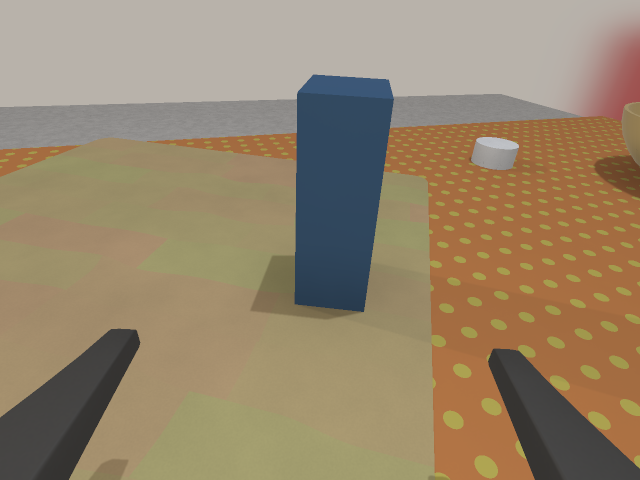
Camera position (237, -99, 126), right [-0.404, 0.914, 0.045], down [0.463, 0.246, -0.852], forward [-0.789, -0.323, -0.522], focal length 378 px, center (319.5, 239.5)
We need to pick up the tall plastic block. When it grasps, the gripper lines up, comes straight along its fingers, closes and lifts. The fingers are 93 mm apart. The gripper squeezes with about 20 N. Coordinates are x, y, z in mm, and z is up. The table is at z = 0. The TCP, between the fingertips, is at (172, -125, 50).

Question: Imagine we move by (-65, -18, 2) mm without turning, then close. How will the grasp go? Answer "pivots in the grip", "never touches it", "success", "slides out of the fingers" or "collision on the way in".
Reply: never touches it
